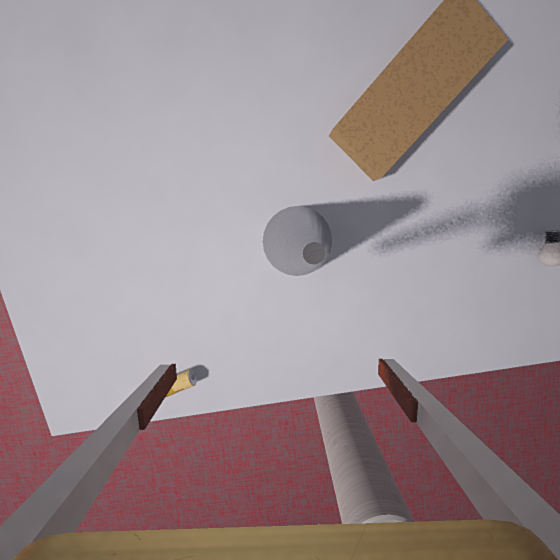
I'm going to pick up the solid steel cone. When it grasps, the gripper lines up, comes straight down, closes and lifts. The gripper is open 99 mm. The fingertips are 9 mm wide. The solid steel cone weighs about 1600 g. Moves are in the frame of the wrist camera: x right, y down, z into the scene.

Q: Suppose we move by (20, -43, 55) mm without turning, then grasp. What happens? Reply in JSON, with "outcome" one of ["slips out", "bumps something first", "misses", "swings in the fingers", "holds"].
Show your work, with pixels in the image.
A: Open fingertips: (236, 282) and (379, 280)
Their height above the table: 103 mm
Way in: clear.
Between the pads: nothing. They close 5 mm to the side of it.
Answer: {"outcome": "misses"}
